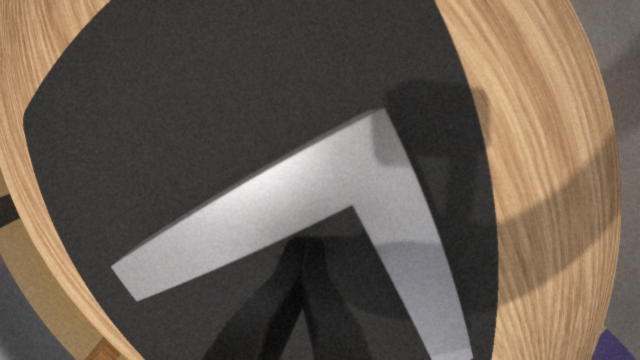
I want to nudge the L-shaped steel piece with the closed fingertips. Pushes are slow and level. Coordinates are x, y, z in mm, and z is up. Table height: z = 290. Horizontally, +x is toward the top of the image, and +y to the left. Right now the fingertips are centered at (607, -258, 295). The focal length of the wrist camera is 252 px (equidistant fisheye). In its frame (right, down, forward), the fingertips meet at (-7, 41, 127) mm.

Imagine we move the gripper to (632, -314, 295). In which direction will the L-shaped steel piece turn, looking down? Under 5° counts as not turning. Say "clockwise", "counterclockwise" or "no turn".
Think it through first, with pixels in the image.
The push goes from (306, 257) to (418, 211).
In the image, it goes mostly right.
The center of mass is at (328, 260). Projected to the push's height, it's at (328, 247).
The push's line passes through the center of mass.
Pushing right, through the center of mass, slides it with almost no turn.
Answer: no turn
